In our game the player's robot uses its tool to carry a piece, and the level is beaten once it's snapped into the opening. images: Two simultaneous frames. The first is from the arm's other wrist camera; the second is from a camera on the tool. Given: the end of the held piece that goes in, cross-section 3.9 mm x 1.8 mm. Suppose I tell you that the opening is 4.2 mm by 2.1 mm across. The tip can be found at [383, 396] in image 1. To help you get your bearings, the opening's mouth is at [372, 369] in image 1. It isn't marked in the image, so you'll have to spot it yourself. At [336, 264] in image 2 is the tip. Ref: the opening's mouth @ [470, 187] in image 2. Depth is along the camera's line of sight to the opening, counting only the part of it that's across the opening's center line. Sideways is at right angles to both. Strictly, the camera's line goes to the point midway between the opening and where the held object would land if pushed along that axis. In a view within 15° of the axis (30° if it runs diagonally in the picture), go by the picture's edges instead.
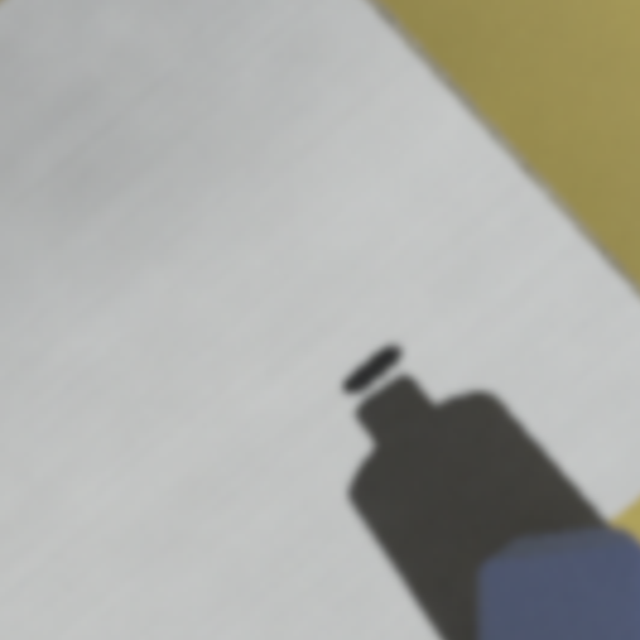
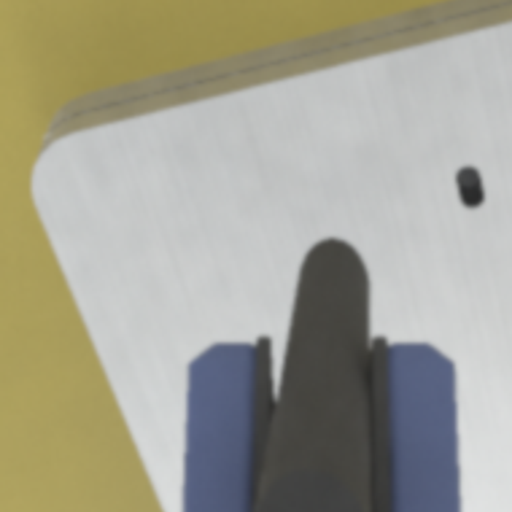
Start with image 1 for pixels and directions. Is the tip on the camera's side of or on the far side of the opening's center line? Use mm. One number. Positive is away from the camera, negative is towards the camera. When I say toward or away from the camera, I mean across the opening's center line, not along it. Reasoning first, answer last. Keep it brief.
Image 1: tip at [383, 396], opening at [372, 369]
Image 2: tip at [336, 264], opening at [470, 187]
Let g be the gap along the axis, d the offset away from image 1's camera, and s the offset to the right in image 1
s ≈ -0.3 mm
In image 1 it looks 1.5 mm out along the axis: 0.78 g + 0.62 d = 1.5
In image 2 it looks -12.5 mm across the axis (right is positive): 0.99 d + 0.13 s = -12.5
Solving: g = 11.9 mm, d = -12.6 mm
So: -12.6

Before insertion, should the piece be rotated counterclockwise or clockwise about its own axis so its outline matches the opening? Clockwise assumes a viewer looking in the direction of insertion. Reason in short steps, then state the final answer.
Across its tip, its midline runs from [353, 417] to [413, 376]
Matched to the opening, that would run from [357, 421] to [410, 372]
So it's rolled about 12° clockwise
So: counterclockwise

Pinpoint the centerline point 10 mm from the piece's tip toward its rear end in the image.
[475, 515]

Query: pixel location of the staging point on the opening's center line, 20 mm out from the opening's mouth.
[529, 606]

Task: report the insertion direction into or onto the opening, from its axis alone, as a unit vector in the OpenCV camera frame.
[-0.46, -0.68, 0.57]

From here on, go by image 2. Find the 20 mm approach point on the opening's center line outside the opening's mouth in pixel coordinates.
[489, 298]

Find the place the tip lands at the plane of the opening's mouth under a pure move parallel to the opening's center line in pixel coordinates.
[335, 201]

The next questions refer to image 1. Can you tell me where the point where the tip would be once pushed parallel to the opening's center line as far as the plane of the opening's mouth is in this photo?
[290, 256]
